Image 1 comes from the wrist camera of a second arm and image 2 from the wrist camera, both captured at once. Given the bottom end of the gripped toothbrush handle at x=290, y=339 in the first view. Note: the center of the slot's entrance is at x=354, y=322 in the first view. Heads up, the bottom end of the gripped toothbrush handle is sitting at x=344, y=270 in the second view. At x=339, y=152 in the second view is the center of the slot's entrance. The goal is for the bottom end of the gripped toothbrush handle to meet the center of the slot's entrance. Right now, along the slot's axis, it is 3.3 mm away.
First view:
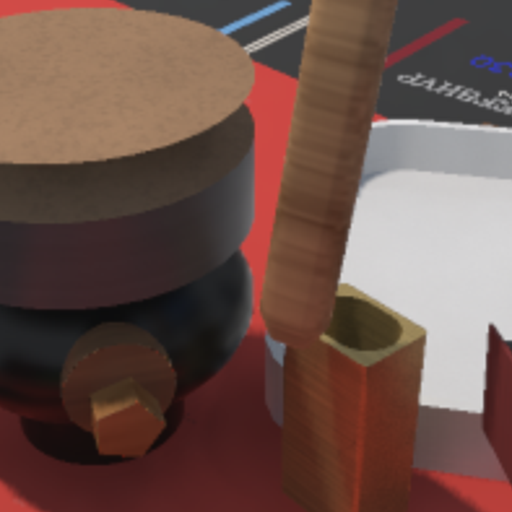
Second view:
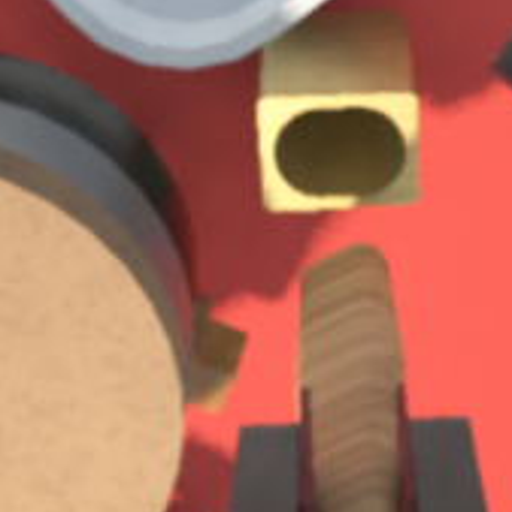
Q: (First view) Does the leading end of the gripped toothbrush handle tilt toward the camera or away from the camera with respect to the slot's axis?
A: Toward
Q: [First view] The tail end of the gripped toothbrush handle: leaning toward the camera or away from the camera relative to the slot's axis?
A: Away
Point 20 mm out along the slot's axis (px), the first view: x=362, y=209
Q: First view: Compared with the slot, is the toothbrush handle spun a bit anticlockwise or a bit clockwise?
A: anticlockwise
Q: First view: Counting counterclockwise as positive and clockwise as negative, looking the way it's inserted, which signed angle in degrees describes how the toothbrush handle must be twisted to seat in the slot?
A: -23.7°
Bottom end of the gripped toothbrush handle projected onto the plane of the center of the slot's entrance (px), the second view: x=343, y=260
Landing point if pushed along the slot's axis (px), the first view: x=289, y=357
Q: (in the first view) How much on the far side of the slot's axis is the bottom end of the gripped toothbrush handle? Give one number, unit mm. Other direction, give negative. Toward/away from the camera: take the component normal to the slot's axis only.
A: -9.6
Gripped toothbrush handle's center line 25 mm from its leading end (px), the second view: x=346, y=311
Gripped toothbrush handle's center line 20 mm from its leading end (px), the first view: x=313, y=214
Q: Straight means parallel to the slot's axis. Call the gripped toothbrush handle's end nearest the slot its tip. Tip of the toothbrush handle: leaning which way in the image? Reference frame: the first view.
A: Left
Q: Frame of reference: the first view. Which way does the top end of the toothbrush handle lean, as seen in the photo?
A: Right
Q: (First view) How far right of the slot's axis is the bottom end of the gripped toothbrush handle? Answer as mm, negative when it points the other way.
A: -9.6
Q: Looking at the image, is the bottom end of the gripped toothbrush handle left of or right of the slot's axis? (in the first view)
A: Left
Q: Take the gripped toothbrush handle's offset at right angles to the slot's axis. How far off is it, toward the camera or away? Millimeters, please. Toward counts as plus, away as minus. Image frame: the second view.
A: -13.6 mm
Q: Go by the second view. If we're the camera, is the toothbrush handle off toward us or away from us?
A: away from us
